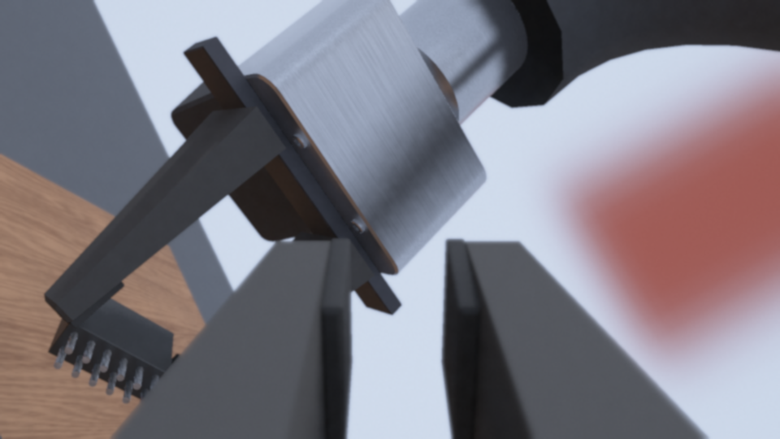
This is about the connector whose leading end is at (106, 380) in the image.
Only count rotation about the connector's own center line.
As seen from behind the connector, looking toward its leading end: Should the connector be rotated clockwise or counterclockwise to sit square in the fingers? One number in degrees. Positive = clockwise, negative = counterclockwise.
-20

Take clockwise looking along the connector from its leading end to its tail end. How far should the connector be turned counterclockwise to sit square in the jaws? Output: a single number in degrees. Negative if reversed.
-20

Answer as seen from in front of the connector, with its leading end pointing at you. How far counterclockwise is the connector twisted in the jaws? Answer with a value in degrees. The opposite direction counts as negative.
20
